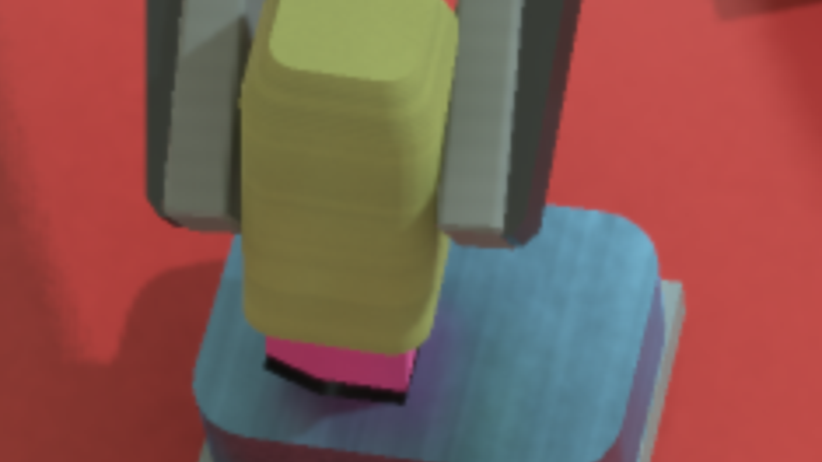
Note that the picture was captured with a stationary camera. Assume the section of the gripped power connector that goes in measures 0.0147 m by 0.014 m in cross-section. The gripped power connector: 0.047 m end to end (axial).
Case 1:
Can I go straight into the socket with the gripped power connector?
No. Tilt the gripped power connector's tail end 8 deg left and 2 deg to the near side, pivoting on its tip. Twist it 3 deg clockwise, as seen from its tail end. Then guide it straight in.
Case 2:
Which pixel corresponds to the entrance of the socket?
(347, 336)
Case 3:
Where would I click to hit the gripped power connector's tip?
(346, 327)
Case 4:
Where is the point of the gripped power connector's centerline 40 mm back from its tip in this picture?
(350, 67)
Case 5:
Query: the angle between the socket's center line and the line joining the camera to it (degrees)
35 deg
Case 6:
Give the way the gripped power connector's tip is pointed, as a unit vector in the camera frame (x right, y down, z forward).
[-0.02, 0.63, 0.78]
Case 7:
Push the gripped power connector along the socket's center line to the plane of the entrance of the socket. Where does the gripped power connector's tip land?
(348, 335)
